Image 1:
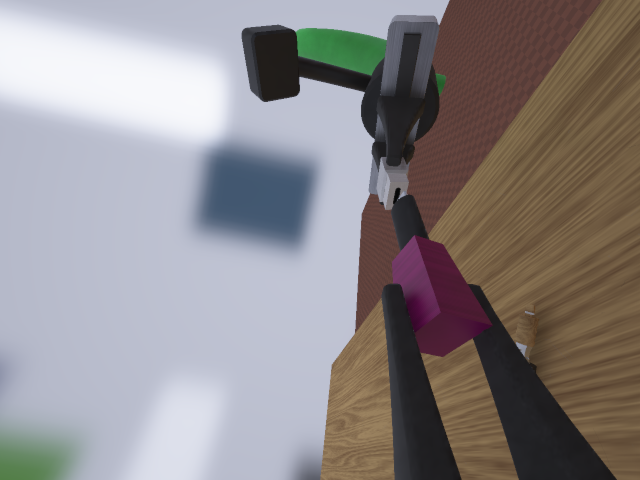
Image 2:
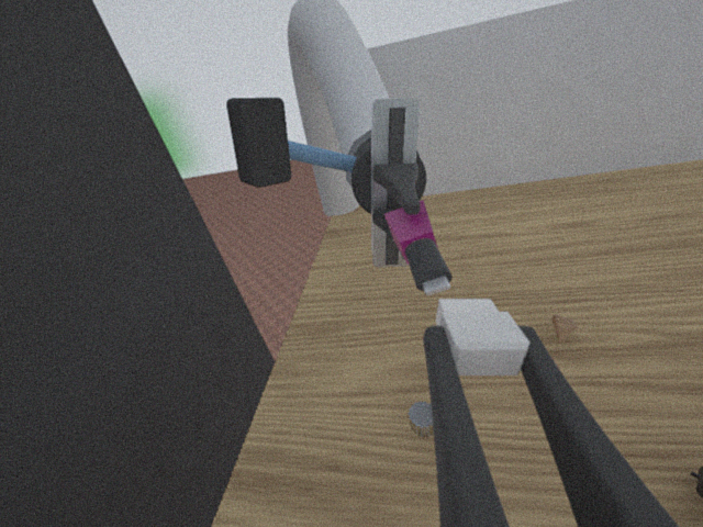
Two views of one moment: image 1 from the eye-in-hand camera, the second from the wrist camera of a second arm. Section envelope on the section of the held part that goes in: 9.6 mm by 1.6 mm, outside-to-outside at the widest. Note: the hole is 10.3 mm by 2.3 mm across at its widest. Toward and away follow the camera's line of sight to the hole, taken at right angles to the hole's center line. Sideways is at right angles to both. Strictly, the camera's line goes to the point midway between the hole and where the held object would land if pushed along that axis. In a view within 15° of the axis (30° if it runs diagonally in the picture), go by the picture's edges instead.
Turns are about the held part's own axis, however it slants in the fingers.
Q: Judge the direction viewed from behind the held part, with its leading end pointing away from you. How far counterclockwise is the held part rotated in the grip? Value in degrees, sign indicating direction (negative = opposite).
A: -20.1
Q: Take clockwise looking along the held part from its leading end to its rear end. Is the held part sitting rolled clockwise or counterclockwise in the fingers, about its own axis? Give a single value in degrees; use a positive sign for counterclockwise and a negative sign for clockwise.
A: 20.1
